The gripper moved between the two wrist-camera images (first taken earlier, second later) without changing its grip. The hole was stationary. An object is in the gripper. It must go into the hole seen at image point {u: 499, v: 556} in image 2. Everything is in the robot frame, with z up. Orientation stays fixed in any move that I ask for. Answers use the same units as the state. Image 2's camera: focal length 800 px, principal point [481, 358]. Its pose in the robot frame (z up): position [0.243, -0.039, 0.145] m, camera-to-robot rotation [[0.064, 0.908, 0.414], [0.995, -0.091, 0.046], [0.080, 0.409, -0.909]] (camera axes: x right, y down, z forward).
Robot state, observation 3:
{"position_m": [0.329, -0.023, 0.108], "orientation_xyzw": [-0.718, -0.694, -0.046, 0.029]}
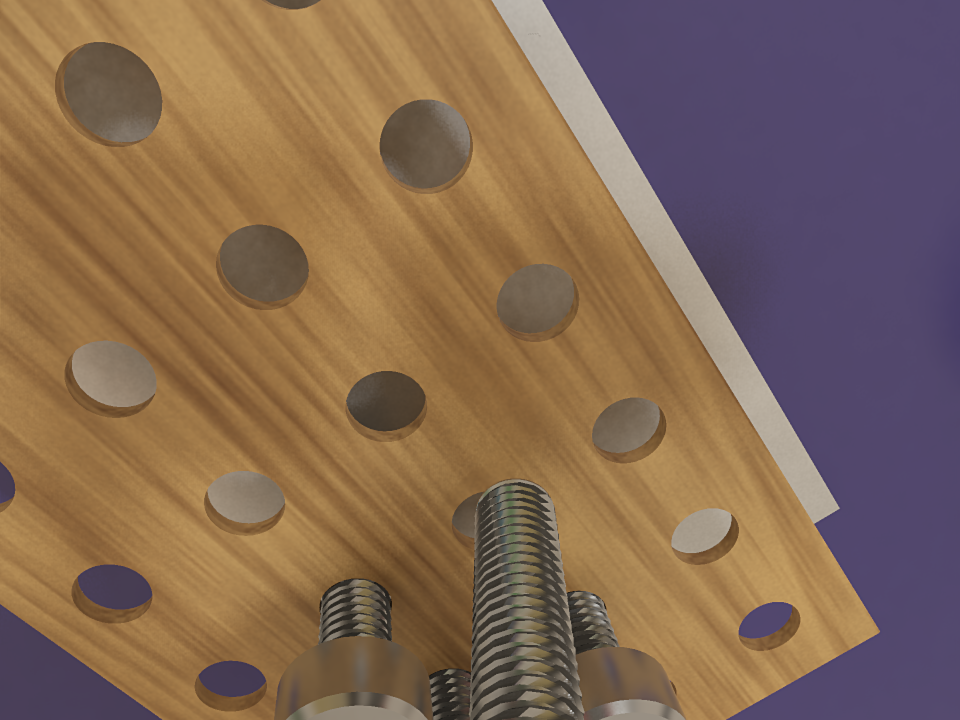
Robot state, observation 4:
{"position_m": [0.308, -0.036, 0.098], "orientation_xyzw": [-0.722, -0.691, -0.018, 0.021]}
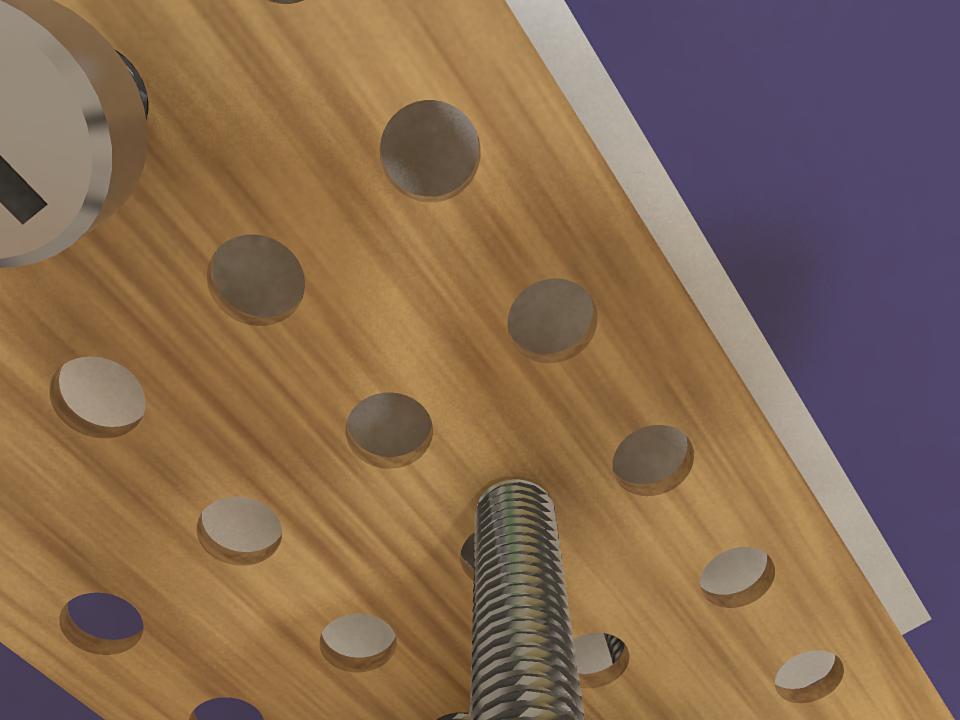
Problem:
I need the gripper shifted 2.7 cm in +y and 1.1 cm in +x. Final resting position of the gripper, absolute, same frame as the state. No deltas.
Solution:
[0.319, -0.009, 0.098]

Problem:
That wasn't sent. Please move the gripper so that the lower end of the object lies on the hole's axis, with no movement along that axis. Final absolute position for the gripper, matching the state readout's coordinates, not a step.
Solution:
[0.317, -0.039, 0.098]

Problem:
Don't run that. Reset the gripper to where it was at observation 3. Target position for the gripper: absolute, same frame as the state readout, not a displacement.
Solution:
[0.329, -0.023, 0.108]
